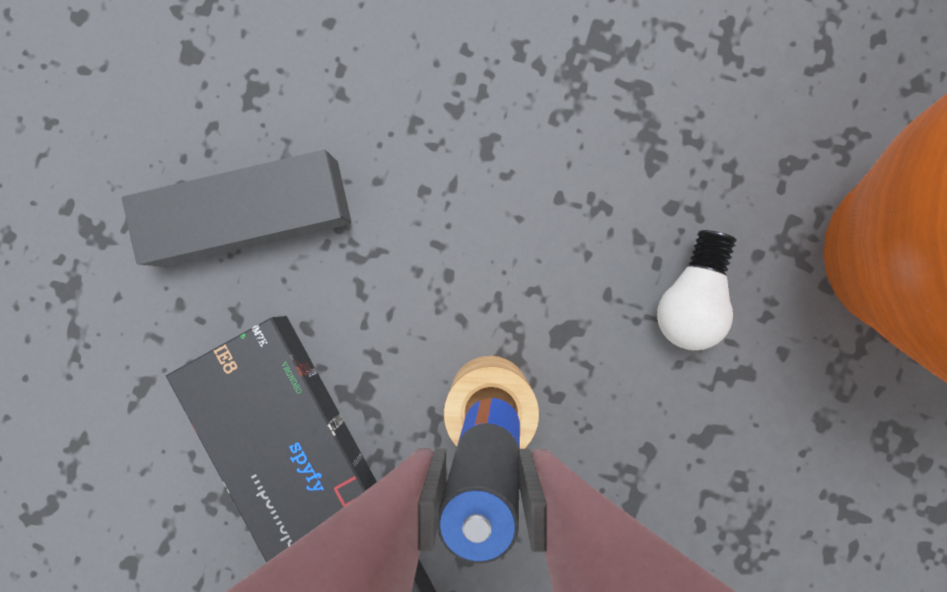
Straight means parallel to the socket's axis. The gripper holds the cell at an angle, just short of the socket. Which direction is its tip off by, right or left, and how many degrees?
Right, 4 degrees

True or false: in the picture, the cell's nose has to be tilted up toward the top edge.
False
